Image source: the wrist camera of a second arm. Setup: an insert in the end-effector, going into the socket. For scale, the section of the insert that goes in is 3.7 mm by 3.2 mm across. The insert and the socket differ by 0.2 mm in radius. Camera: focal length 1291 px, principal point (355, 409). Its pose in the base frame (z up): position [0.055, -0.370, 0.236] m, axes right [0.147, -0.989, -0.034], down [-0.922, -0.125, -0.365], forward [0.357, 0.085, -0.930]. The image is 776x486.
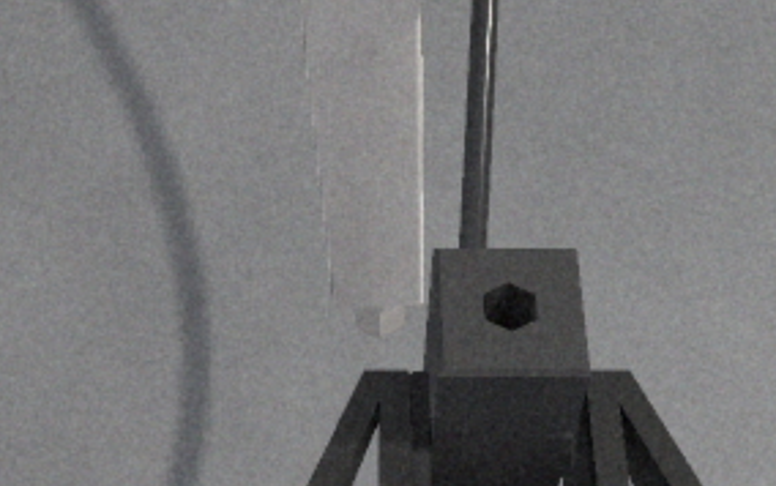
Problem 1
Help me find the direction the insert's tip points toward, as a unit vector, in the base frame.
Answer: [-0.16, -0.04, -0.99]

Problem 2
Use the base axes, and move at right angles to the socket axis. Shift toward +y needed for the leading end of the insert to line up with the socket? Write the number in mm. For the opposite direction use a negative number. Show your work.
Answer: Move to the right ≈ 8.6 mm, along [0.03, -1.00, -0.01]
Move away from the viewer ≈ 3.5 mm, along [0.99, 0.03, -0.17]
y: 8.6 × -1.0 + 3.5 × 0.03 = -8.5 mm
Answer: -8.5

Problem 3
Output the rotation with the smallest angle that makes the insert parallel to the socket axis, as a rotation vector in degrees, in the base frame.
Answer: [3, 0, 0]

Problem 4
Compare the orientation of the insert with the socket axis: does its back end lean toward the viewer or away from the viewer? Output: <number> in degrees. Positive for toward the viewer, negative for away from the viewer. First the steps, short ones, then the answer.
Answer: If it were straight, the insert would be seen about 35° from end-on
It's seen about 35° from end-on
Its back end leans 35 - 35 = 0°
Answer: 0

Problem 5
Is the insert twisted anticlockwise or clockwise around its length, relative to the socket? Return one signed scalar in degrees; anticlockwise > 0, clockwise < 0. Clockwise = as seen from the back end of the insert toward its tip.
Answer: 2

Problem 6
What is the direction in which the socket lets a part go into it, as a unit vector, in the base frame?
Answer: [-0.17, 0.01, -0.99]

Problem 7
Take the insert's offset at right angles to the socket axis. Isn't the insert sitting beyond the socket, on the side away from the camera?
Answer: No

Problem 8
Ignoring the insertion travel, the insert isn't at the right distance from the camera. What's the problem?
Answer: It's too close to the camera.

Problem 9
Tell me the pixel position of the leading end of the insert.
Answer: (380, 326)

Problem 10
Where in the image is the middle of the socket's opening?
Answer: (510, 306)

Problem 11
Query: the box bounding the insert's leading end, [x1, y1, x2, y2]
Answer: [365, 314, 394, 339]

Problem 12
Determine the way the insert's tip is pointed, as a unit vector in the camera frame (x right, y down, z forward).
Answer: [0.05, 0.51, 0.86]

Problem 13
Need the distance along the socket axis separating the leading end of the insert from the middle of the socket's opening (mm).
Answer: 1.2 mm

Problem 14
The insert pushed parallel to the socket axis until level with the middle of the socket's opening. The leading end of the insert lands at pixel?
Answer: (379, 336)

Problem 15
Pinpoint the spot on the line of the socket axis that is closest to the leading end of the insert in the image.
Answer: (512, 296)
